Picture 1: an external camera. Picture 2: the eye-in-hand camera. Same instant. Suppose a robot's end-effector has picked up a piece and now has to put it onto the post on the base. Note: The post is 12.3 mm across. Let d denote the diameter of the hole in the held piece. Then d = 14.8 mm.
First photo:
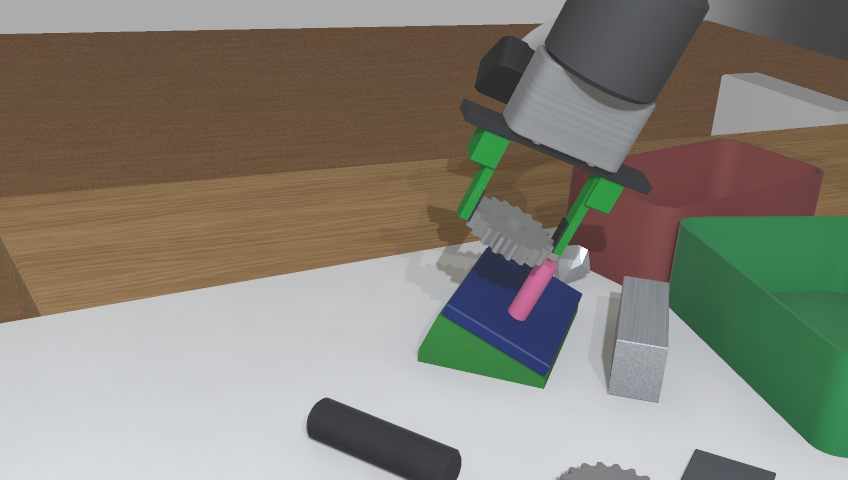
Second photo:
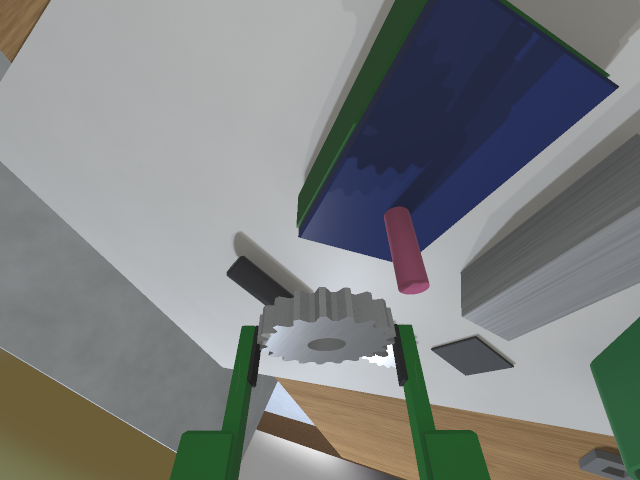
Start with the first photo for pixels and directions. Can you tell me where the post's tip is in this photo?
(548, 262)
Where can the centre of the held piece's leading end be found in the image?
(505, 238)
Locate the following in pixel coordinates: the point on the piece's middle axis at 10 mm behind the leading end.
(513, 224)
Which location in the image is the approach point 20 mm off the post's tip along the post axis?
(564, 236)
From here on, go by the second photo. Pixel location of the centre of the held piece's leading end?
(325, 318)
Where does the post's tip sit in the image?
(413, 287)
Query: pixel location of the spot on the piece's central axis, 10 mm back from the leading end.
(326, 343)
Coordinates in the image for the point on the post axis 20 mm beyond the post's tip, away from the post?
(425, 336)
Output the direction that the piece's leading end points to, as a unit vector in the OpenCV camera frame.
[-0.03, -0.78, 0.63]
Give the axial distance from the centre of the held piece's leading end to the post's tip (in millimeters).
9.1
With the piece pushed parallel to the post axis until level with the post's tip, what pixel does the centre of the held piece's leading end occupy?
(325, 298)
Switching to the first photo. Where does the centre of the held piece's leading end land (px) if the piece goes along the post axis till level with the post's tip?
(497, 250)
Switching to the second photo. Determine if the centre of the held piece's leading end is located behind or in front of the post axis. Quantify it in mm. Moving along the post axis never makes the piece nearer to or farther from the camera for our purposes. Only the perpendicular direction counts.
2.5 mm behind
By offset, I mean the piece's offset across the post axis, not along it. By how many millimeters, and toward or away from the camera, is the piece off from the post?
2.5 mm away from the camera.
